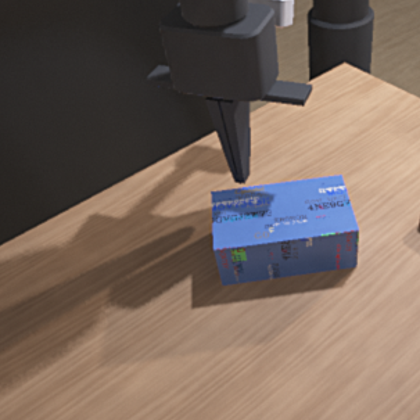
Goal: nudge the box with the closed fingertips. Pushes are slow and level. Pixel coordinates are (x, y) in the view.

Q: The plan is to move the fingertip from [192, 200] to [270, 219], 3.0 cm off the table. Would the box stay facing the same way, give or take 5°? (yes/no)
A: yes
